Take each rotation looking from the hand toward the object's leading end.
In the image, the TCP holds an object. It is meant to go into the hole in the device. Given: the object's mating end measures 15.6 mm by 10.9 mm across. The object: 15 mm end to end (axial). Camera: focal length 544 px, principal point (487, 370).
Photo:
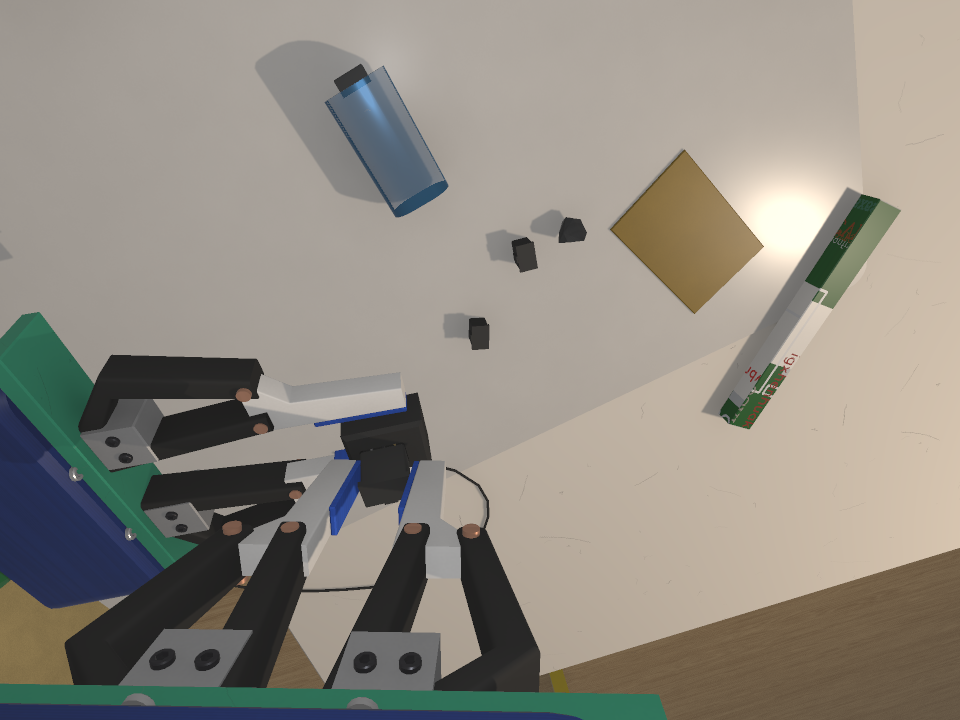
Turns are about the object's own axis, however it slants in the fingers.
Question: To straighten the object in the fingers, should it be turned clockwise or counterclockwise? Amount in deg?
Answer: clockwise, 5°
